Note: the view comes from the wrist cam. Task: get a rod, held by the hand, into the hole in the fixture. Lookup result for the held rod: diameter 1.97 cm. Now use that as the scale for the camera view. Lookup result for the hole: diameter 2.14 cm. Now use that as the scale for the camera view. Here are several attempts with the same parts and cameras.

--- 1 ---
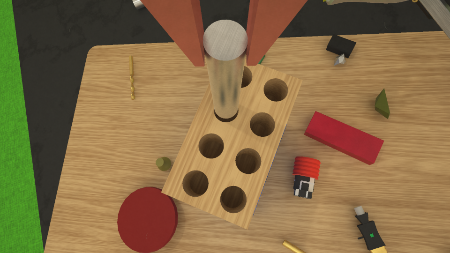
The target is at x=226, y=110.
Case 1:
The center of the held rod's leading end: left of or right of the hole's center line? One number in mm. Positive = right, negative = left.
0
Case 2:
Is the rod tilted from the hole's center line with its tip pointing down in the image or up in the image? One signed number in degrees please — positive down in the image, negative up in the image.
0.0
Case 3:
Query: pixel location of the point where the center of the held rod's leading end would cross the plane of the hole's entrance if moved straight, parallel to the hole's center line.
x=226, y=110
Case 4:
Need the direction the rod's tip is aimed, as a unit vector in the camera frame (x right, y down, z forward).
[0.02, 0.21, 0.98]

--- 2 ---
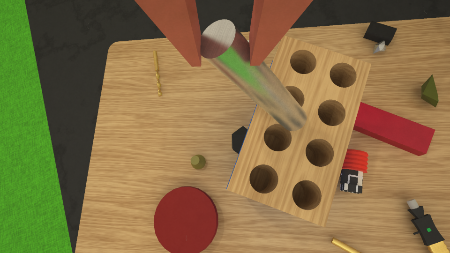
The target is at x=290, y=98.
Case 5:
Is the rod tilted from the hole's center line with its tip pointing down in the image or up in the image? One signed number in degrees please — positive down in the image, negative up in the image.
7.9
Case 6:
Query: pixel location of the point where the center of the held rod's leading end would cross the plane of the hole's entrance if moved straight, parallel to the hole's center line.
x=292, y=120
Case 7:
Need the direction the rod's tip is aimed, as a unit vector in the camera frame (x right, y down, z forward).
[0.52, 0.31, 0.79]
